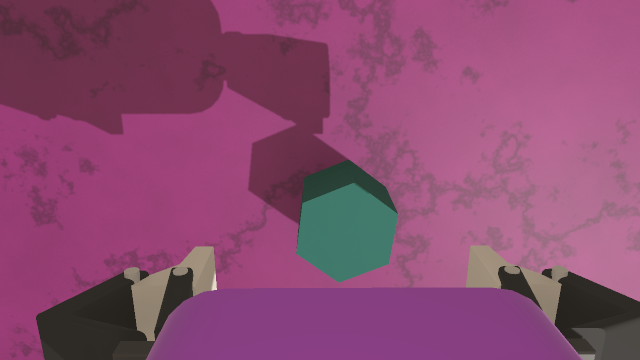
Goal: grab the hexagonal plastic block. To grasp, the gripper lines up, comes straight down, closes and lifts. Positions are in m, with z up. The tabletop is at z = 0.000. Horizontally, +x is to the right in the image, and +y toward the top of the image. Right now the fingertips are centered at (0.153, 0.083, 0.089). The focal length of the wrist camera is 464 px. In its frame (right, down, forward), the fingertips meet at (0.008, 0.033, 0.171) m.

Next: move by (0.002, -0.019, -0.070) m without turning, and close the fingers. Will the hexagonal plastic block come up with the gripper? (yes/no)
yes

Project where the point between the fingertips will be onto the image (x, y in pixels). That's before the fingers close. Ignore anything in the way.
(338, 237)

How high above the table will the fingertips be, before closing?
0.019 m
